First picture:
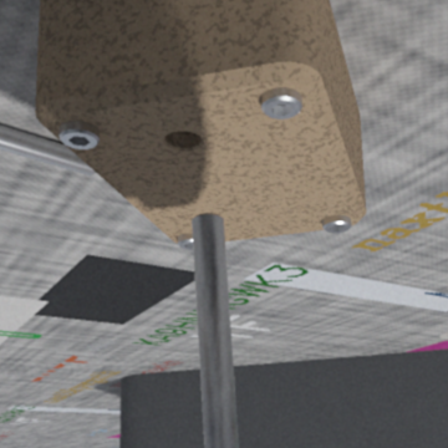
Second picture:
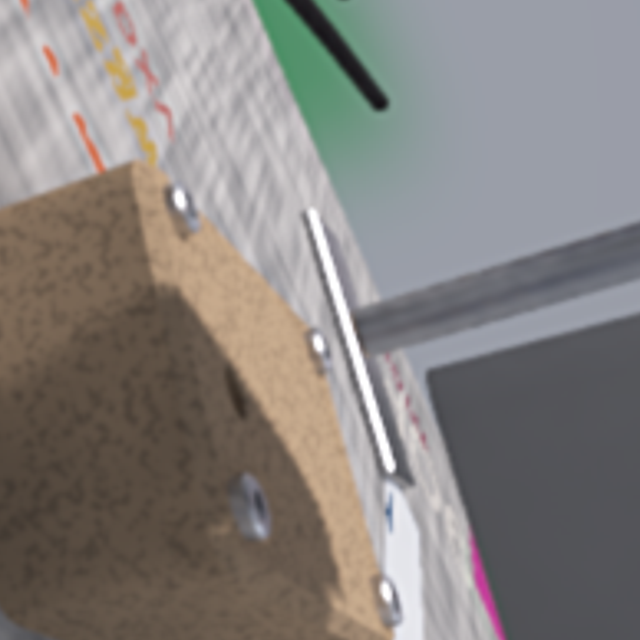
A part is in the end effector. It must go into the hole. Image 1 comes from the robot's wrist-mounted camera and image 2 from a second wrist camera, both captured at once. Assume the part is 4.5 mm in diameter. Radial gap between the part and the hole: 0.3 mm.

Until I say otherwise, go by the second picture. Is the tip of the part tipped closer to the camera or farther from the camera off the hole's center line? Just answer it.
closer
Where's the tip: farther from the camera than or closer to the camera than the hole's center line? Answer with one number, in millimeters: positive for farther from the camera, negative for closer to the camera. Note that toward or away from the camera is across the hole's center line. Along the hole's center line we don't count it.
2.6
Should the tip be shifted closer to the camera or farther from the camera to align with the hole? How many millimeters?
closer, 2.6 mm
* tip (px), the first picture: (207, 217)
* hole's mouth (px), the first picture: (183, 141)
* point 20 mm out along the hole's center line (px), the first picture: (184, 275)
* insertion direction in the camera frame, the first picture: [-0.04, -0.98, 0.22]
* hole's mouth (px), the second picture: (236, 392)
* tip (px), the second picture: (356, 335)
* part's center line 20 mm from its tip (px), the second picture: (593, 264)
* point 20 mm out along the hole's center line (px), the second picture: (462, 330)
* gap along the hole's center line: 11.3 mm
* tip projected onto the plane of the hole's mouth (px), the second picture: (236, 369)
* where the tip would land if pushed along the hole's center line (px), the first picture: (206, 144)
